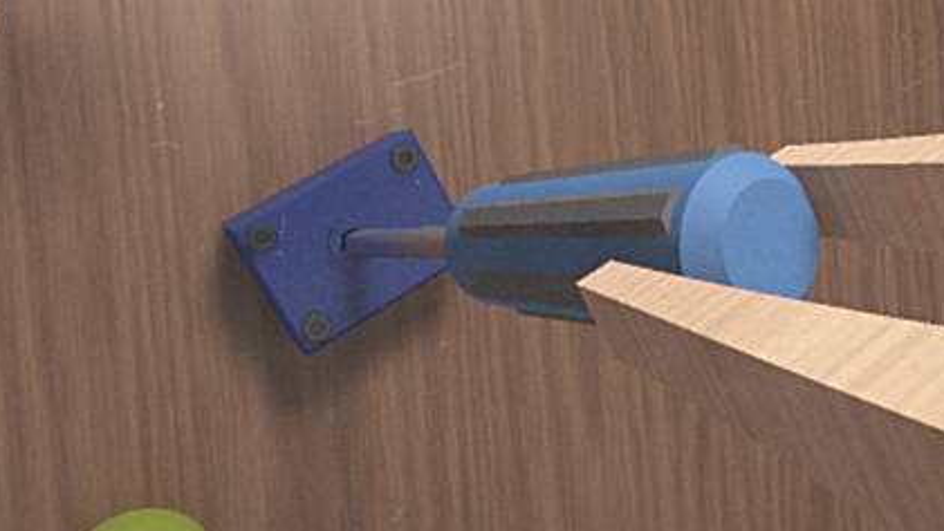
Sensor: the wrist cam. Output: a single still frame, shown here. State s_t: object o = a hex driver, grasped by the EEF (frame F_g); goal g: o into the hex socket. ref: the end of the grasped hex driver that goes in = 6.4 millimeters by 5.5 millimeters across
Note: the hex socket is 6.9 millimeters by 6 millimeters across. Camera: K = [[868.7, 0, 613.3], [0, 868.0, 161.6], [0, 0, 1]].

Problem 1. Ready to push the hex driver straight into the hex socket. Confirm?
Not yet. Tilt the hex driver's rear end 6° left and 4° down in the image, pivoting on its leading end. Then slide it straight in.
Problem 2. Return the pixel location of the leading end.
(356, 243)
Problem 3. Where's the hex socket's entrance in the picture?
(354, 241)
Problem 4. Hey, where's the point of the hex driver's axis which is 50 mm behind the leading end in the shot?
(437, 244)
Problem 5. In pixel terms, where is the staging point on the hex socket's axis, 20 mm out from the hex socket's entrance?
(372, 247)
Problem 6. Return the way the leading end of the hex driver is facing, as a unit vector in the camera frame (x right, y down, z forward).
[-0.56, 0.08, 0.83]
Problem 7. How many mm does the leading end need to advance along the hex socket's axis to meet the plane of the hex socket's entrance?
Unclear when looking along the axis: roughly 0 to 4 mm. A side view would settle it.
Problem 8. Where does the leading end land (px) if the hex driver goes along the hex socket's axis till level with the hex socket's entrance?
(355, 243)
